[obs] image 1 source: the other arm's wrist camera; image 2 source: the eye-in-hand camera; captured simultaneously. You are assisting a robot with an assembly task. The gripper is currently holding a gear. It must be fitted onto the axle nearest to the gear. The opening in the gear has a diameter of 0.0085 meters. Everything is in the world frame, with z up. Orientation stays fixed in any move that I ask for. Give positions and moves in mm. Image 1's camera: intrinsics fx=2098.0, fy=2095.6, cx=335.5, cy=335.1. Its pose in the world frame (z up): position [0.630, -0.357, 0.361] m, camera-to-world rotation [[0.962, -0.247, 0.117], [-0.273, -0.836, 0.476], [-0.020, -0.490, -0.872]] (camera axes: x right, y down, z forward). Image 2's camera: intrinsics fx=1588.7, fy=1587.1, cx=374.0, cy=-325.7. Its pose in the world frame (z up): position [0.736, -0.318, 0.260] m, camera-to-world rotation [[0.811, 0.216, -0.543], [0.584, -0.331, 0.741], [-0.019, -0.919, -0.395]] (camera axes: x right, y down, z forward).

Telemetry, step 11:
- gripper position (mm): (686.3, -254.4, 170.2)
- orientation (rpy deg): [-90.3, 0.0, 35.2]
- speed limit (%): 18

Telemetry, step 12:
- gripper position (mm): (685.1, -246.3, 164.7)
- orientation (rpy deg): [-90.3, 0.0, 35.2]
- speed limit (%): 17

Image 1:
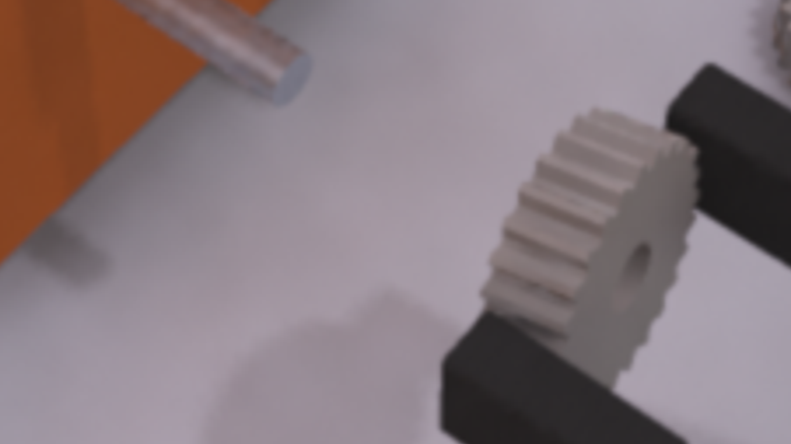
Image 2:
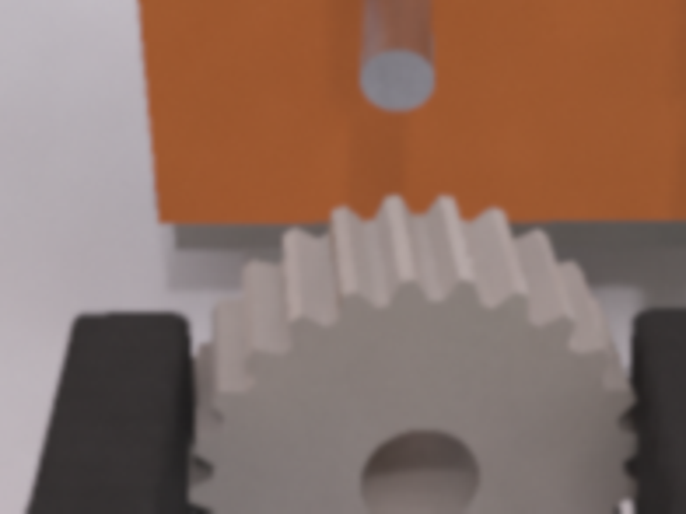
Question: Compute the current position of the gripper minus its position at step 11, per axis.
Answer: (-1.2, 8.1, -5.5)
